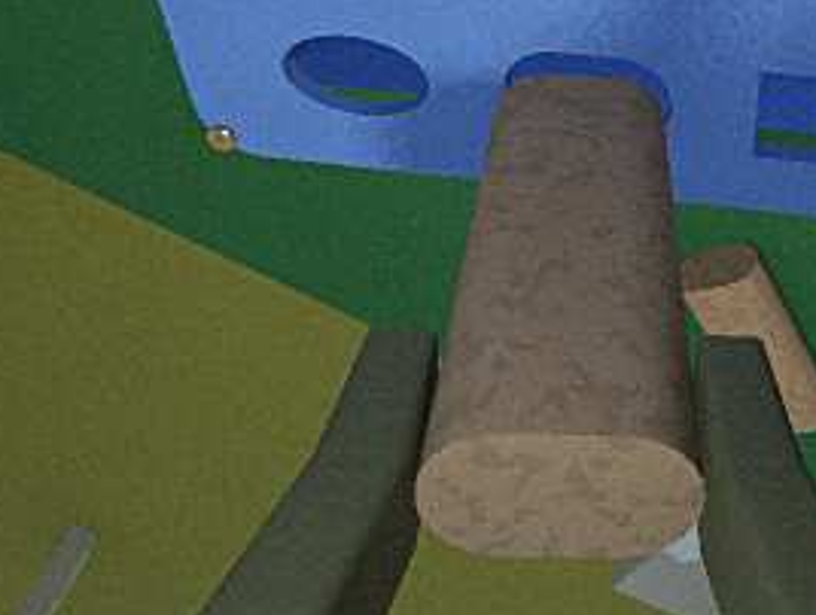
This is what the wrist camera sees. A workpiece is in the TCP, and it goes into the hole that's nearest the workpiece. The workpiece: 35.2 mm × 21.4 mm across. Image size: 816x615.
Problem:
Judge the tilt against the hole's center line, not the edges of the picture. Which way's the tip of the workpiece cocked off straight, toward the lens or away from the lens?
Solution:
Away

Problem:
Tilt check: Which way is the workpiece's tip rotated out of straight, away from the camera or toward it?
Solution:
The tip is rotated 11.8° away from the camera.

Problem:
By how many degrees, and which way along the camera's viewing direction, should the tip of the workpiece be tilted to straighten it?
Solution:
11.8° toward the camera

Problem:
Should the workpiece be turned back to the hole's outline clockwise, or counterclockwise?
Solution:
counterclockwise

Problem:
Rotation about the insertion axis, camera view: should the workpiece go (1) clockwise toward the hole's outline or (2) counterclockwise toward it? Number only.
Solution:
2

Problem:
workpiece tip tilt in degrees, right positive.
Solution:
-7.5

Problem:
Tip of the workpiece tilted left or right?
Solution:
Left

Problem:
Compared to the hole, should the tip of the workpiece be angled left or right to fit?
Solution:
Right.
